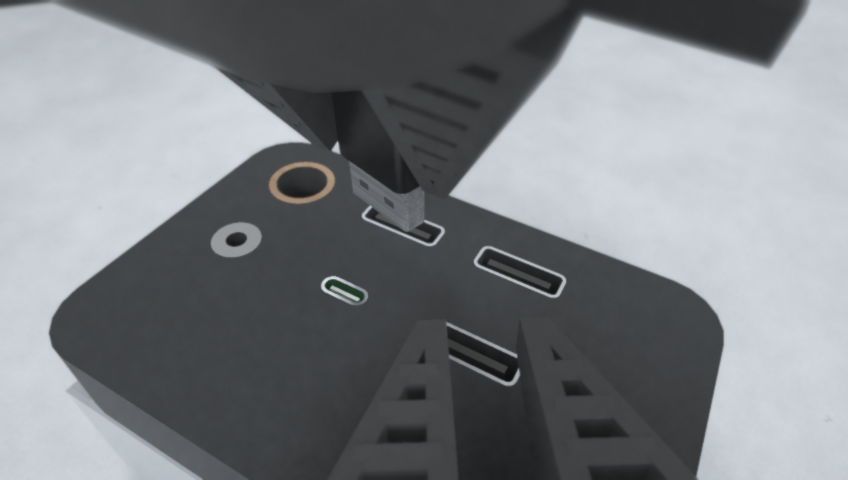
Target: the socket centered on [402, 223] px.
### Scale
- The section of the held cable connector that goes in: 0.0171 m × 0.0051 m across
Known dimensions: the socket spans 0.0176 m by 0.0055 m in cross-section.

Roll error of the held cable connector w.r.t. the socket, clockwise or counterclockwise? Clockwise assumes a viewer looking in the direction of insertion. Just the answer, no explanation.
Clockwise
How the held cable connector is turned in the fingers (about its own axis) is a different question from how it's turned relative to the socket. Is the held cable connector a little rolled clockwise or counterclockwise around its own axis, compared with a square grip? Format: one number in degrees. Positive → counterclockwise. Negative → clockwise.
-18
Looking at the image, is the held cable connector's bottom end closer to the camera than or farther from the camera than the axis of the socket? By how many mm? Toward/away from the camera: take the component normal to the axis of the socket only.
Closer, 7.8 mm
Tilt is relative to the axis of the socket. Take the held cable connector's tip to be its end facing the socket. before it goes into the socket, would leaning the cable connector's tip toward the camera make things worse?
yes
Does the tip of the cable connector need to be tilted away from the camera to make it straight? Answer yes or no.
yes
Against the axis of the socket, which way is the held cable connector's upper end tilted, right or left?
Left
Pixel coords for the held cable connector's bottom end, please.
(387, 206)
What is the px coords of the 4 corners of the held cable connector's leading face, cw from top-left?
(351, 192), (370, 181), (426, 221), (406, 233)
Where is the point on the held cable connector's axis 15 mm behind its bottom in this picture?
(383, 142)
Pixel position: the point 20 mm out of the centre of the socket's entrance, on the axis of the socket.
(403, 150)
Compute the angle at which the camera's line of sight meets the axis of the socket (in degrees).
47°
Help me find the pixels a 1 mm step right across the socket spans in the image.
4.5
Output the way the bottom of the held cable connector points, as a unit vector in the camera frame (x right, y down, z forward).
[0.01, 0.72, 0.69]
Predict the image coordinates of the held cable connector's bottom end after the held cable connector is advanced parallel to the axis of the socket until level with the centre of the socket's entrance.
(388, 248)
